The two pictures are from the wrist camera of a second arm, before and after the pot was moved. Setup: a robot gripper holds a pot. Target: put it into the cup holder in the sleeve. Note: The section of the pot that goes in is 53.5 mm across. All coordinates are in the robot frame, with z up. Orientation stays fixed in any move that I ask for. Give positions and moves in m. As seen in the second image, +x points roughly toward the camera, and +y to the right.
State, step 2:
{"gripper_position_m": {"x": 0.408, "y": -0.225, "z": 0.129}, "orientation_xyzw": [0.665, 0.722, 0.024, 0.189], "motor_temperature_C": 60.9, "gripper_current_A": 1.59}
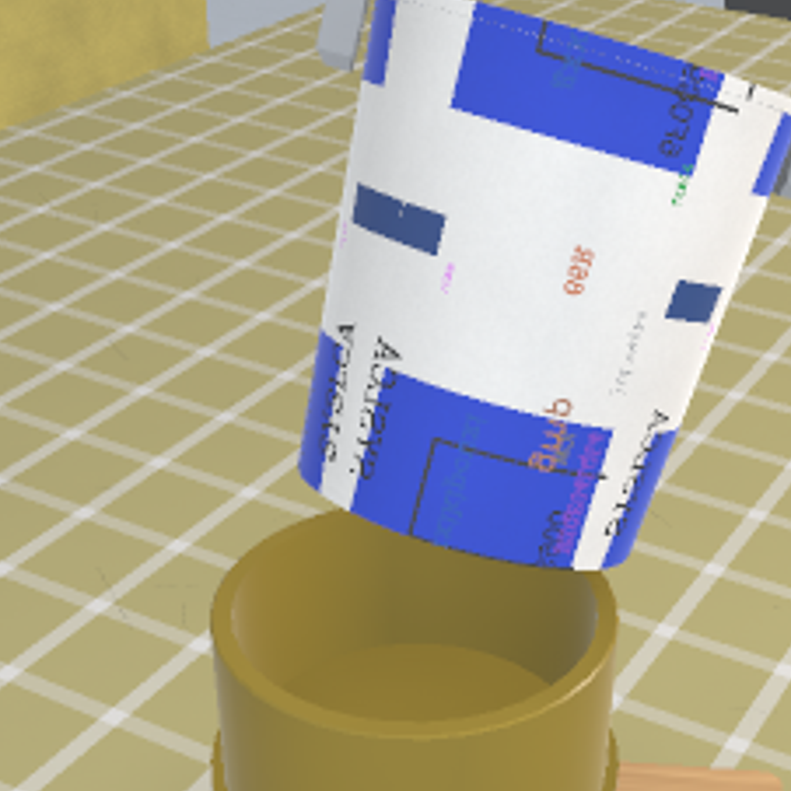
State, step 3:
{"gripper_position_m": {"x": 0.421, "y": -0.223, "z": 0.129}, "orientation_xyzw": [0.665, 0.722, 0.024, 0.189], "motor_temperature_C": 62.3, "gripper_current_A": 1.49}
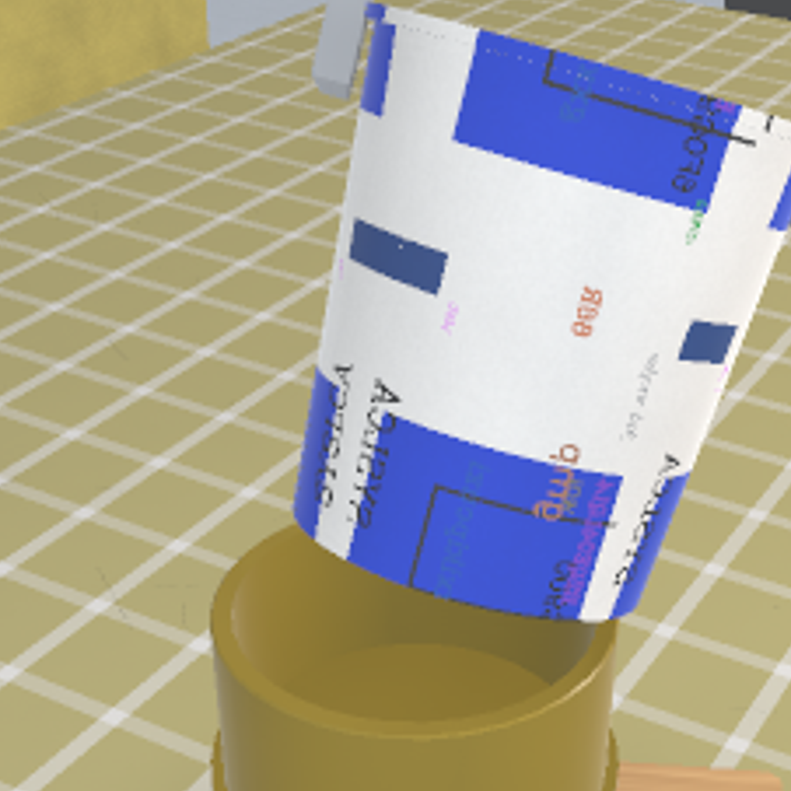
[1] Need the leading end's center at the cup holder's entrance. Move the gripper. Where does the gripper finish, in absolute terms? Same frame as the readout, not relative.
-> {"x": 0.422, "y": -0.231, "z": 0.119}
